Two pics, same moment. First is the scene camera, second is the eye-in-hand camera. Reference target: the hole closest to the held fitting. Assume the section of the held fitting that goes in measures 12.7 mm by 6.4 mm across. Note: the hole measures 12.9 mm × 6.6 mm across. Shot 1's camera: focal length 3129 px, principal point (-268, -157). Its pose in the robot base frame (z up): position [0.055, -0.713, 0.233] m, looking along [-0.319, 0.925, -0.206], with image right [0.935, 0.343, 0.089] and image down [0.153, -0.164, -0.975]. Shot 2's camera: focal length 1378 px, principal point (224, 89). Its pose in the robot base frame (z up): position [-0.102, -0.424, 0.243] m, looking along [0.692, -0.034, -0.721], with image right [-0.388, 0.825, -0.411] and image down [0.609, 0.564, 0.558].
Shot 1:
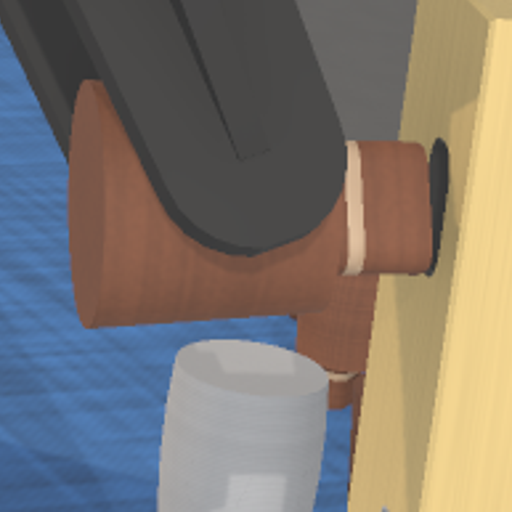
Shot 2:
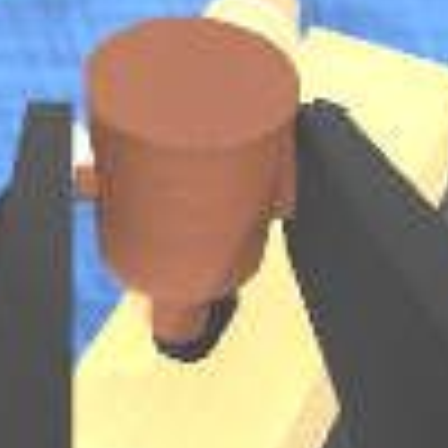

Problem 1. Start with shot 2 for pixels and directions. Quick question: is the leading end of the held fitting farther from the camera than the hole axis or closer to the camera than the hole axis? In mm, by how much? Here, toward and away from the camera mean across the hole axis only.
0 mm

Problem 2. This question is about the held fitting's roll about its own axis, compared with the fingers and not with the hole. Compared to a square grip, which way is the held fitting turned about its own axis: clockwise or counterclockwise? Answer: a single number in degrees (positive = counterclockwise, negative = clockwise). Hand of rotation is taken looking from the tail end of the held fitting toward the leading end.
0

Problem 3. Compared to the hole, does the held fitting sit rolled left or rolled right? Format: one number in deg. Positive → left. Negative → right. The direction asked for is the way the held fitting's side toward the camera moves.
-29

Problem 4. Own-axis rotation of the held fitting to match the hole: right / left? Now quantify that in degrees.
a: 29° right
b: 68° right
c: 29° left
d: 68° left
c

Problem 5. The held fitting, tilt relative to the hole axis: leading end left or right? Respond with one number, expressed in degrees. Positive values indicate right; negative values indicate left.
-1

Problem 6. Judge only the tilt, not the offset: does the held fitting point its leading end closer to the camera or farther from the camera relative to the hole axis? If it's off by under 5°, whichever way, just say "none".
none

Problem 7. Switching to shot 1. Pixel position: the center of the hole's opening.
(434, 207)

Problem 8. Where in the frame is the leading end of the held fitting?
(421, 208)

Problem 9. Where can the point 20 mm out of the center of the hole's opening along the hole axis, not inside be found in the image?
(228, 192)

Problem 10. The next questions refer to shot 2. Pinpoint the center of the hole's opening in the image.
(197, 318)

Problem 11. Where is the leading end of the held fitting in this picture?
(176, 304)

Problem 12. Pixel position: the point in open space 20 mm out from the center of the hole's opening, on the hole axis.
(203, 193)

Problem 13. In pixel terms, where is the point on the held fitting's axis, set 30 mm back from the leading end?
(191, 95)

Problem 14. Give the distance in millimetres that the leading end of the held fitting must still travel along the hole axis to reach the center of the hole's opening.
2 mm

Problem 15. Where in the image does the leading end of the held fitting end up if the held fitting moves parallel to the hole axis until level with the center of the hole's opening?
(176, 315)

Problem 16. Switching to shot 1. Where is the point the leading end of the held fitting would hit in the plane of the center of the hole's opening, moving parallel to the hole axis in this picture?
(441, 209)
